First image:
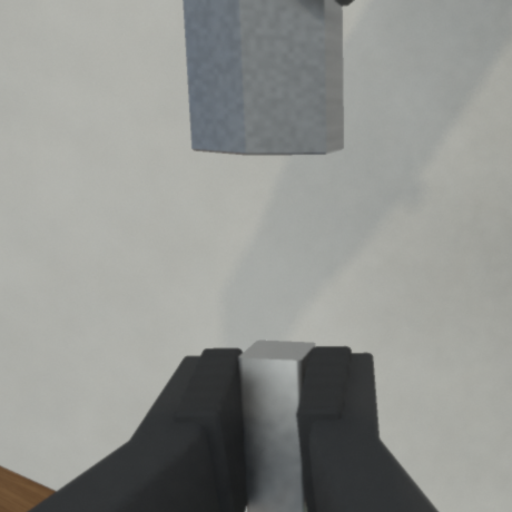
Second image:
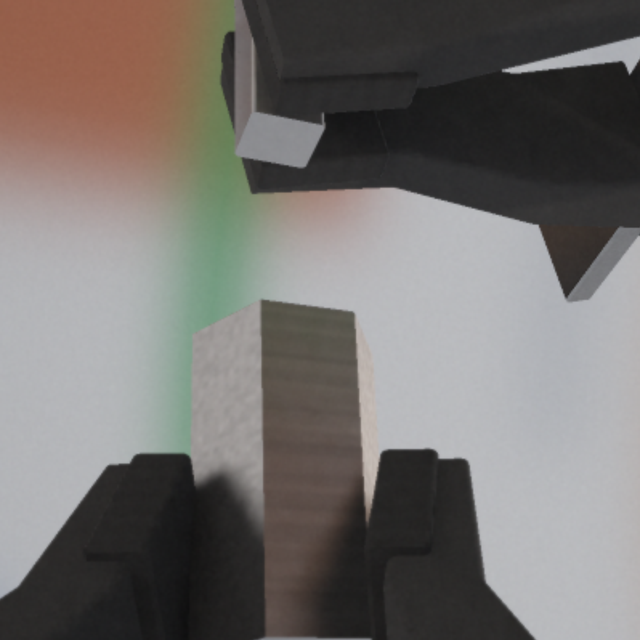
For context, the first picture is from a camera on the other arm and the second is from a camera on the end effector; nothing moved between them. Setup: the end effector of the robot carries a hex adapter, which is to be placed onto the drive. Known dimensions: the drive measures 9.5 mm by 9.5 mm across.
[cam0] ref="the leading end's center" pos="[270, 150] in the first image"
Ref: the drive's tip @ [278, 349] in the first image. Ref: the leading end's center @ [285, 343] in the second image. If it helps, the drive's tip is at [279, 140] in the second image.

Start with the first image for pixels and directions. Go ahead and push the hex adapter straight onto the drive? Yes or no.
Yes. It's lined up and straight, so push it straight on.
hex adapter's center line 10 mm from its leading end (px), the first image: [268, 77]
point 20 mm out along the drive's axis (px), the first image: [273, 218]
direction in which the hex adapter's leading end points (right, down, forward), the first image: [-0.02, 0.96, 0.27]
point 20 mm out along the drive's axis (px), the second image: [282, 273]
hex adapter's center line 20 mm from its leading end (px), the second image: [289, 500]
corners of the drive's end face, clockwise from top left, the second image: [252, 111], [326, 125], [304, 168], [233, 155]
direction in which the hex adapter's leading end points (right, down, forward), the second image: [-0.11, -0.89, 0.43]
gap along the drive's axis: 29.7 mm
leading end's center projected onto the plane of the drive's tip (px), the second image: [280, 140]
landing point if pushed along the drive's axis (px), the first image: [278, 350]
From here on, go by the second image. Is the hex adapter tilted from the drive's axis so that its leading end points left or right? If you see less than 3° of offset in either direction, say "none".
none
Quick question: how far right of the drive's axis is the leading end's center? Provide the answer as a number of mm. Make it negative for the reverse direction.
0.2
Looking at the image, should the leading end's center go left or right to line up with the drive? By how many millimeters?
left, 0.2 mm
